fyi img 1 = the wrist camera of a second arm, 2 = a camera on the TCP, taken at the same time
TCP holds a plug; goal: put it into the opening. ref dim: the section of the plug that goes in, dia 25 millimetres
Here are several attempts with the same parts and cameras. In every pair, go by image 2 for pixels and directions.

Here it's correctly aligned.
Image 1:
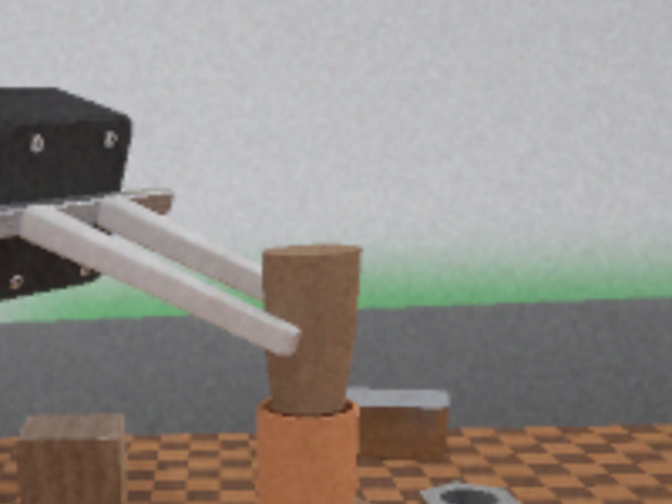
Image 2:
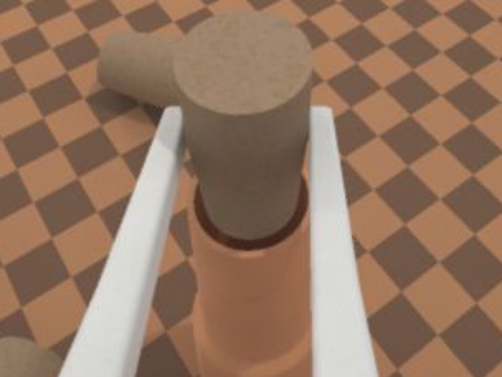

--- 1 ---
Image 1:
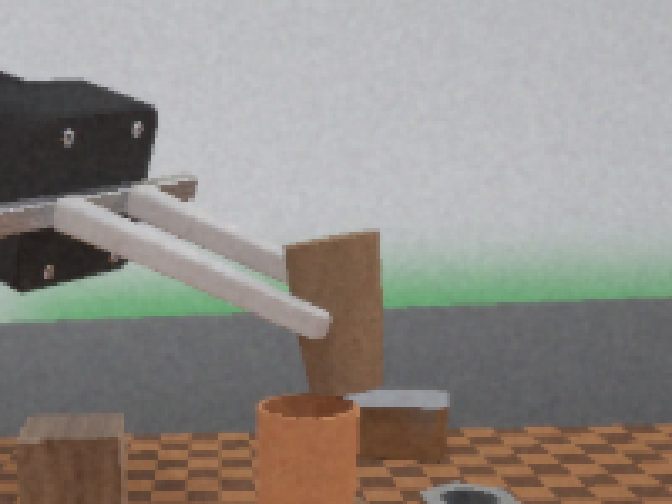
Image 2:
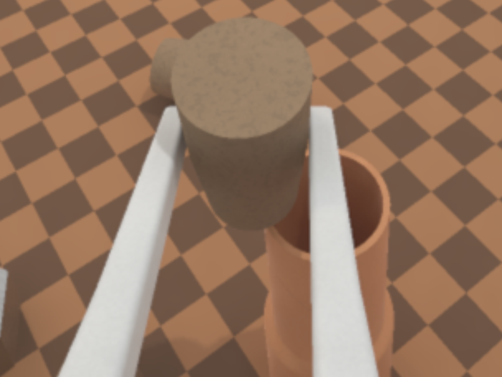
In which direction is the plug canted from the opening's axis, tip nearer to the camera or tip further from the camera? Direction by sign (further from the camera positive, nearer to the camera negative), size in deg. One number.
8
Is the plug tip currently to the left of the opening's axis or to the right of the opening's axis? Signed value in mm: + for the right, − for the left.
-16.1
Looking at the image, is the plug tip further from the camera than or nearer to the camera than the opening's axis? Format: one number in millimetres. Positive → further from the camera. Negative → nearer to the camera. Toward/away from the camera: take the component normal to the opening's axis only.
4.3
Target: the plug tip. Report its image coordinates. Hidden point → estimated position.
(252, 185)

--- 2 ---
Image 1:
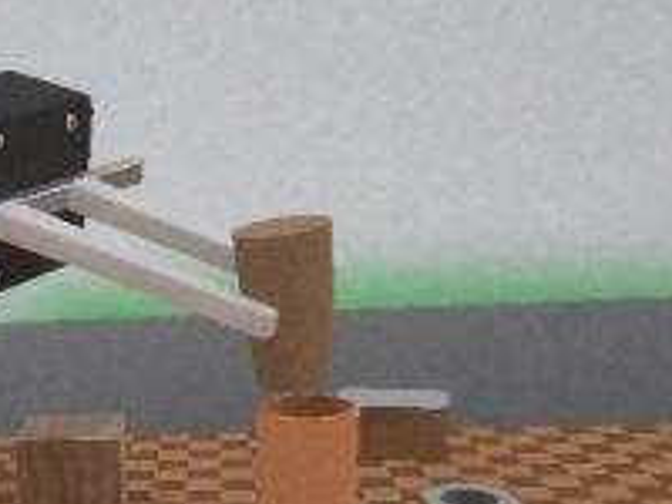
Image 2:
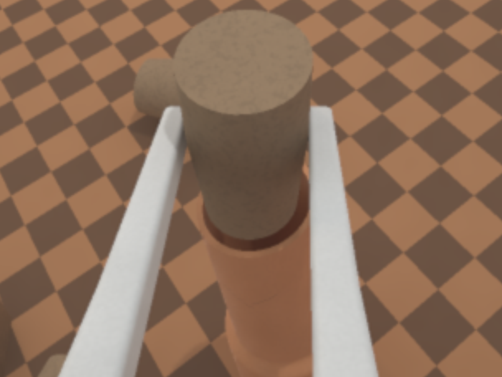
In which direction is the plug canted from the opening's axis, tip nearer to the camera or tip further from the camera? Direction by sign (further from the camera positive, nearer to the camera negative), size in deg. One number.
4
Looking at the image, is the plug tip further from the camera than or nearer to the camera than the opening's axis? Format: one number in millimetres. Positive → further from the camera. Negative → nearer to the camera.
-4.2
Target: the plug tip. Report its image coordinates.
(251, 196)
